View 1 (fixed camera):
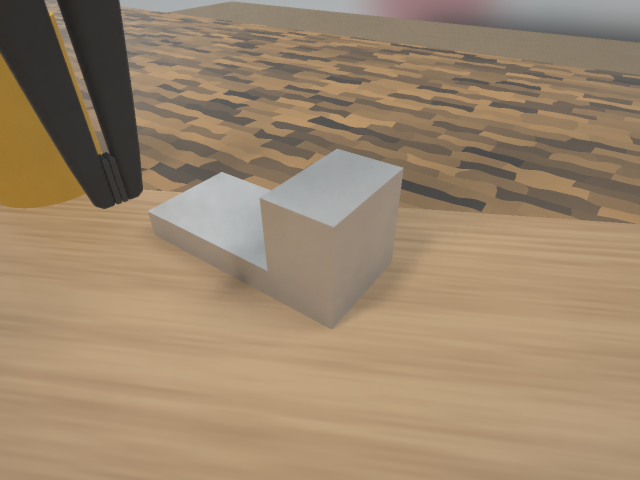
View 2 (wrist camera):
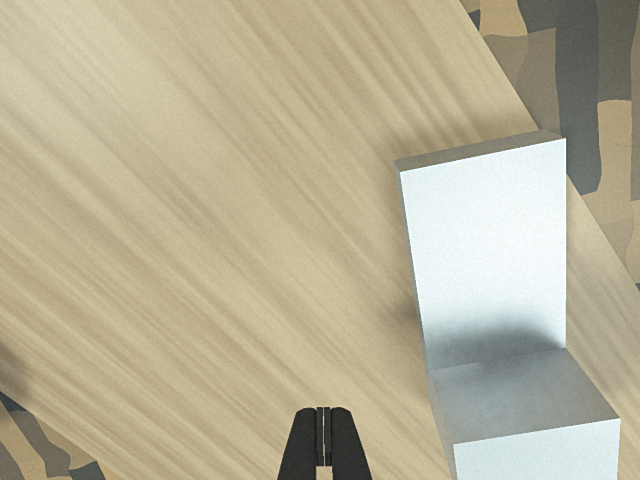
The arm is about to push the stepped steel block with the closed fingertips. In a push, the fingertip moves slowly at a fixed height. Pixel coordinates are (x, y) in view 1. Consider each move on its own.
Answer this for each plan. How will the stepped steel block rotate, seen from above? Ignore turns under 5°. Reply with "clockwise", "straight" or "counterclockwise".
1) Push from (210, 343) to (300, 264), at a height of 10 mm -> counterclockwise
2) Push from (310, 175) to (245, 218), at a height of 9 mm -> counterclockwise
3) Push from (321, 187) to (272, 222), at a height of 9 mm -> counterclockwise
